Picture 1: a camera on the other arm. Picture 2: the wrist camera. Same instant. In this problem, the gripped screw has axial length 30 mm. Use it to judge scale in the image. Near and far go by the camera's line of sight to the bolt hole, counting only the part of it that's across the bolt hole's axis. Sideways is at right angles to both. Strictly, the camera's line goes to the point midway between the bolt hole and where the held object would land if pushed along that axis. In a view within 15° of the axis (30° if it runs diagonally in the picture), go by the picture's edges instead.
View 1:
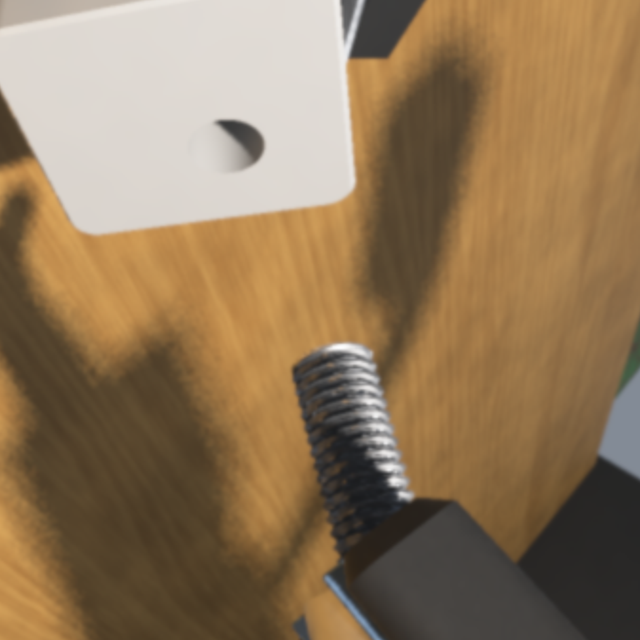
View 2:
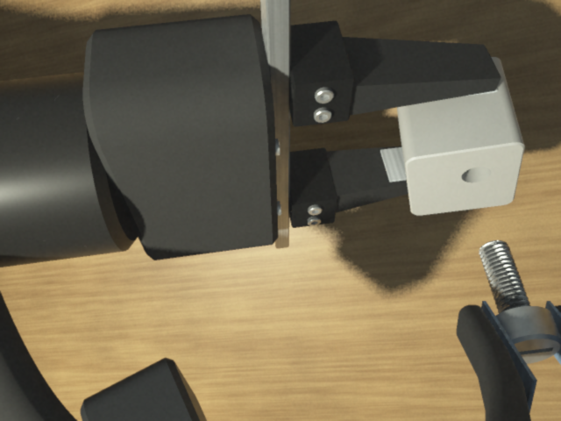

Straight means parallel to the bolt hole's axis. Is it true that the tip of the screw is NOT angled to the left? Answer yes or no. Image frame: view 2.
no

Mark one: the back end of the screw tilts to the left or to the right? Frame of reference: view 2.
right

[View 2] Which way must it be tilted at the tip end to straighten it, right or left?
right

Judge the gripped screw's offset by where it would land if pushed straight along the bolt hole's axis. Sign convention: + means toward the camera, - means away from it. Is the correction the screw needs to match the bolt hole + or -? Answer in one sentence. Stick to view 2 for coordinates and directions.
The correction is -.

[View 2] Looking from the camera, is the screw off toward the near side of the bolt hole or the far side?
Near side

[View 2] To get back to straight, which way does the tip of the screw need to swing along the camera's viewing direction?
Toward the camera

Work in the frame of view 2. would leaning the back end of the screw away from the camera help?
yes
